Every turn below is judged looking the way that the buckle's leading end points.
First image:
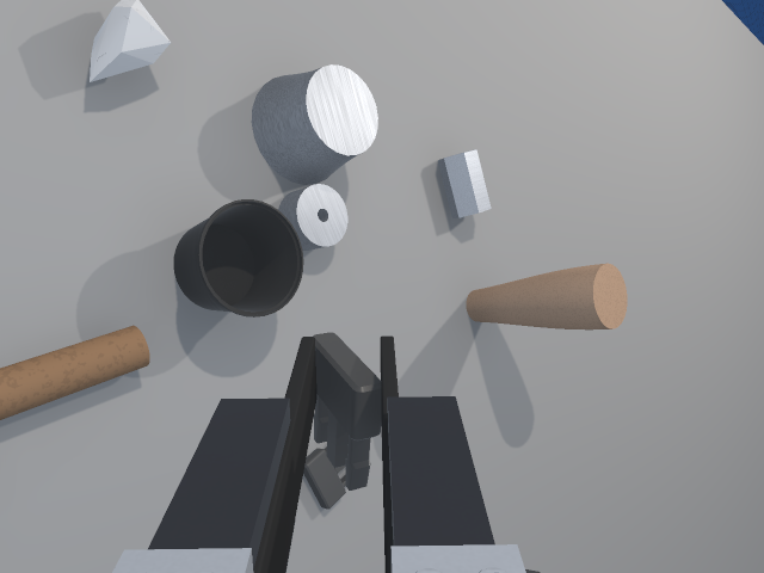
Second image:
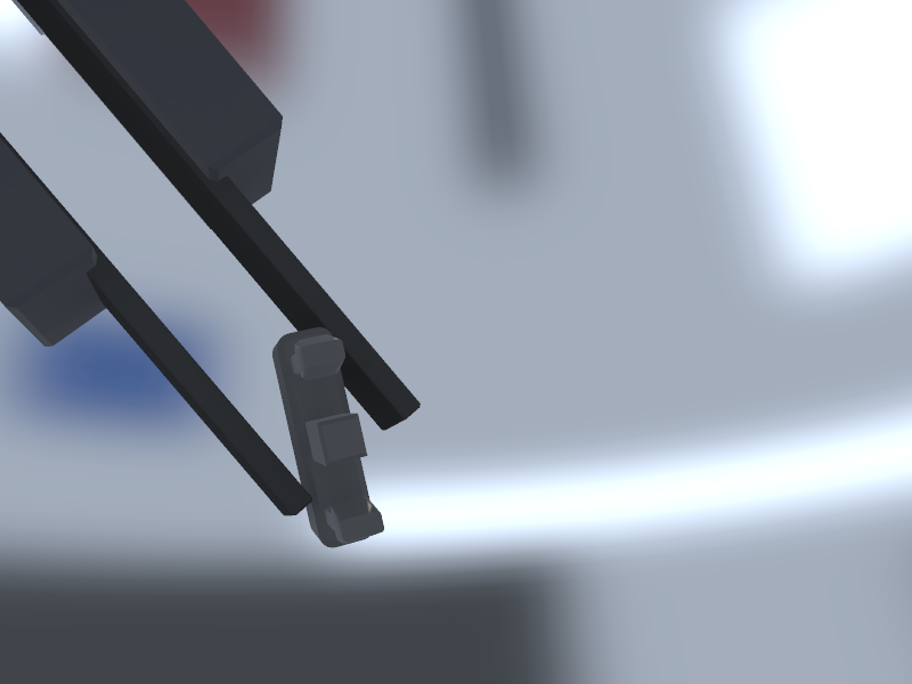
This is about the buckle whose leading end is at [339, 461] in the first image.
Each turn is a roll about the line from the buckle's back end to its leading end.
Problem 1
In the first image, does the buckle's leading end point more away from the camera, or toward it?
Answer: away

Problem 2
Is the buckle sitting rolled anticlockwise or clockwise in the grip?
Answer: anticlockwise
